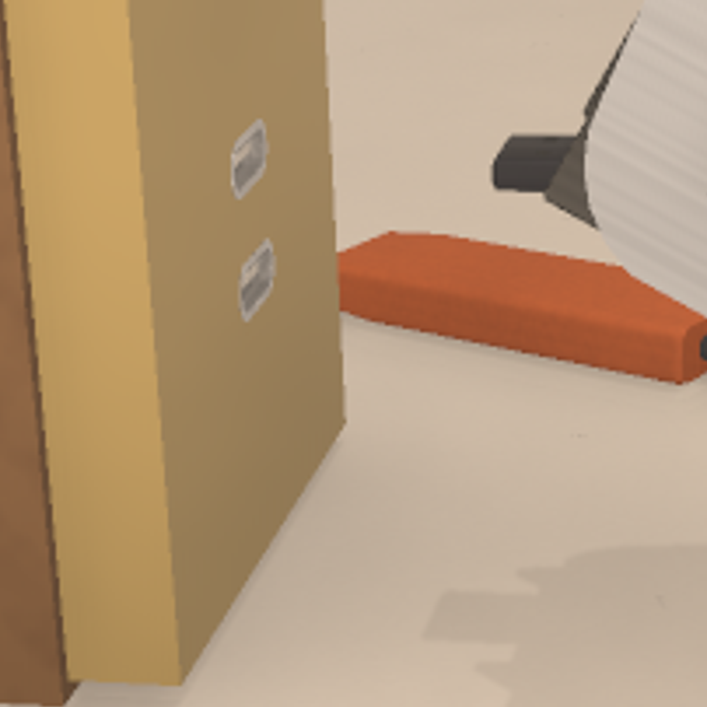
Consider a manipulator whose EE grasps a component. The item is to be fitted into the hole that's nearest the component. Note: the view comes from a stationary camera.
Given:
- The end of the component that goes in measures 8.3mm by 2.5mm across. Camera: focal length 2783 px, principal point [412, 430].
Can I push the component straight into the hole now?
Yes. It's lined up and straight, so slide it straight in.
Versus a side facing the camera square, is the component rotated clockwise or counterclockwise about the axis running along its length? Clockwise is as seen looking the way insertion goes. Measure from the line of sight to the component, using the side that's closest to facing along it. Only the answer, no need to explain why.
counterclockwise
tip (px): [501, 162]
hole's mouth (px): [248, 158]
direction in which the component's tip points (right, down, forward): [-0.98, -0.03, 0.20]
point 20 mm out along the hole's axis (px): [517, 162]
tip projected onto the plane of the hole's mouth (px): [248, 158]
